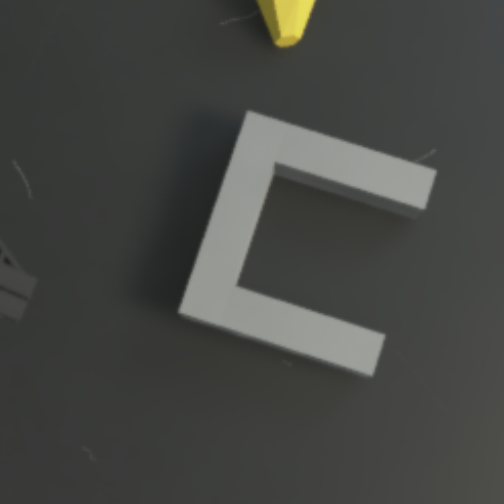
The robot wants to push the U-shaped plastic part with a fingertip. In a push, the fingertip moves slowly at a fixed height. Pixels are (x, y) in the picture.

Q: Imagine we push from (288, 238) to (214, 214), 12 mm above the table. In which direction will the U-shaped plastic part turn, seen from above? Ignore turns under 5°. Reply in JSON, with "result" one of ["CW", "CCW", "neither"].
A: {"result": "neither"}
